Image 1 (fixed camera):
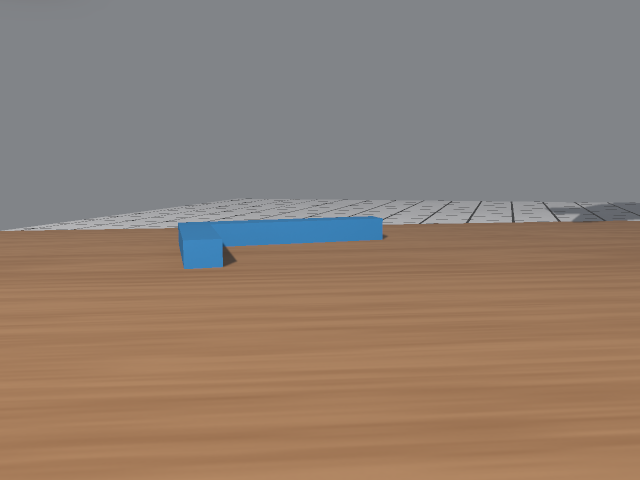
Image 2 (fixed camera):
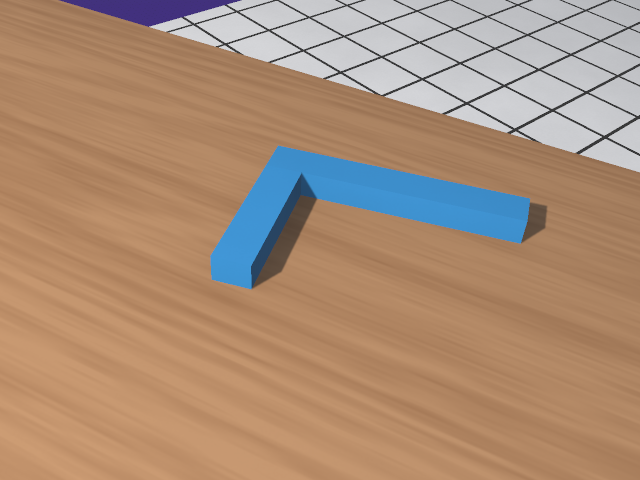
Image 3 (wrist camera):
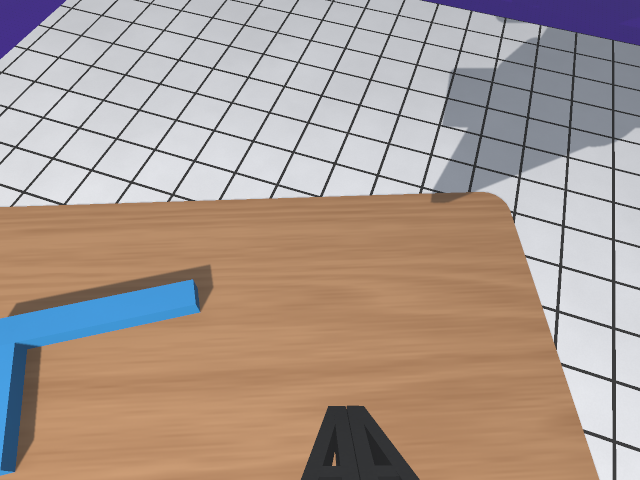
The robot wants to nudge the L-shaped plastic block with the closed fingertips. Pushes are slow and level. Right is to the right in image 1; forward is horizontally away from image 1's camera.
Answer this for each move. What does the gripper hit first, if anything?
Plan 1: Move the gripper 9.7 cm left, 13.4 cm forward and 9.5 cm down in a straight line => Nothing
